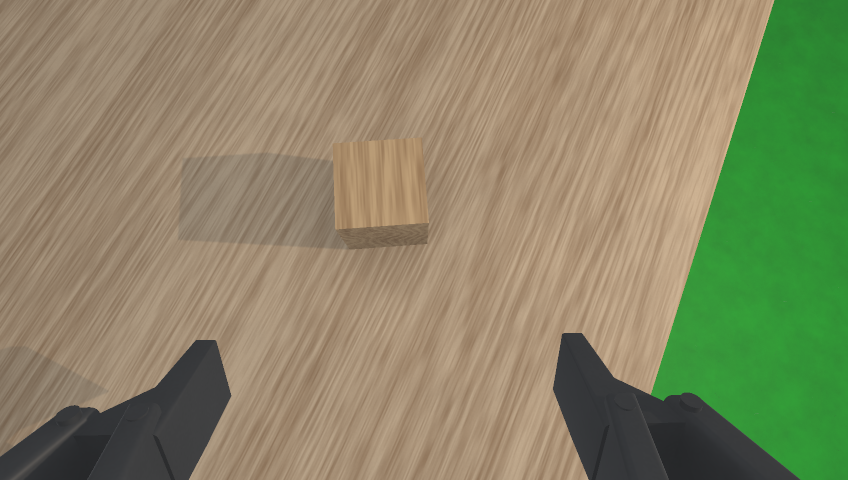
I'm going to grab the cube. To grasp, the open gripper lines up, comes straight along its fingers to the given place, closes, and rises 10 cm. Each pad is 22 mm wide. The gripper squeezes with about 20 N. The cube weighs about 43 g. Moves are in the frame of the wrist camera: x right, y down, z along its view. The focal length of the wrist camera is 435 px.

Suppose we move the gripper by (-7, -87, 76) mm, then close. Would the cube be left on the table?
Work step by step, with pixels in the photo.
Open fingertips: (283, 134) and (492, 131)
Their height above the table: 41 mm
Way in: clear.
The fingers overlap it by 10 mm from their tips.
Width at the pads: 41 mm
Once gripped, the pads press on it head-on.
Weight: about 43 g
Center of mass: (383, 197)
The pads can hold that.
Answer: No

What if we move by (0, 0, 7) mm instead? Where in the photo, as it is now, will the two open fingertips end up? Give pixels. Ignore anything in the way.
(234, 362) and (550, 356)

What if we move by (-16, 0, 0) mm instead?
(167, 369) and (501, 362)
